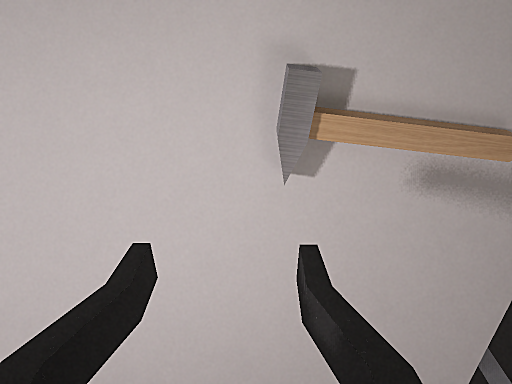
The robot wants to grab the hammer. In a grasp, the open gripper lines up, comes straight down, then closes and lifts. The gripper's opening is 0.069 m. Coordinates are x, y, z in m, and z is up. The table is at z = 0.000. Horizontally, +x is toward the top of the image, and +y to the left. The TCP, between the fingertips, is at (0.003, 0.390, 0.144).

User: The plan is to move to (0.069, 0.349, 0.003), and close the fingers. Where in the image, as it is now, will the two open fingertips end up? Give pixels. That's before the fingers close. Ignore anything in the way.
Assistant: (248, 66) and (339, 67)

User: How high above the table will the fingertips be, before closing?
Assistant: 0.003 m

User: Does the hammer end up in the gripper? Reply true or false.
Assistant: true

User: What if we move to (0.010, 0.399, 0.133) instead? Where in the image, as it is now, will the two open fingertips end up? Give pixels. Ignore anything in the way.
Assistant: (140, 234) and (278, 235)

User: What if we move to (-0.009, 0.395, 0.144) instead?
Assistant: (148, 278) and (286, 280)

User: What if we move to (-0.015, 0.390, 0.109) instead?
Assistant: (176, 242) and (289, 243)

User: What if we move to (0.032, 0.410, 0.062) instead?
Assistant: (153, 141) and (257, 142)
